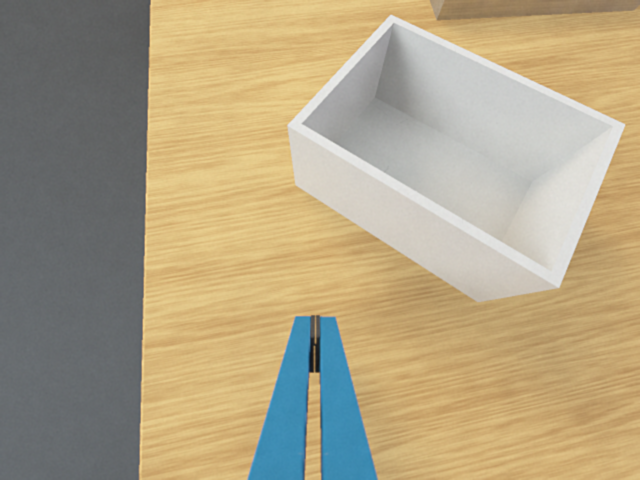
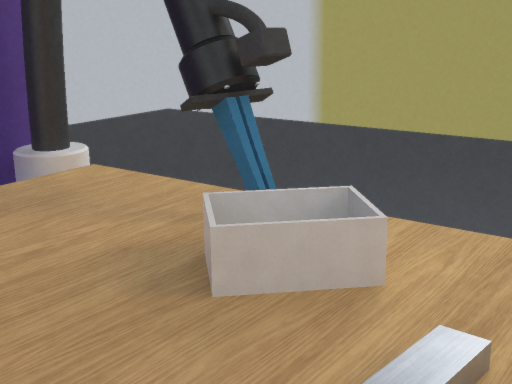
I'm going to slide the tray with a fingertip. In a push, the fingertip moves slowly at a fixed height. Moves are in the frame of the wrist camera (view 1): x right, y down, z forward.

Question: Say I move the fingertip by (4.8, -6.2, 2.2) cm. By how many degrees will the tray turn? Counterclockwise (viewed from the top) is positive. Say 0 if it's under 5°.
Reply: 0

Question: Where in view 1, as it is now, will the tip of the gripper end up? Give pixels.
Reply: (409, 196)

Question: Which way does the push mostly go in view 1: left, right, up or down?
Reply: up

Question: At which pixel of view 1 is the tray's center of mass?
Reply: (430, 166)

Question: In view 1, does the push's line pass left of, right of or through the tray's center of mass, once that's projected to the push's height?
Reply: Through it
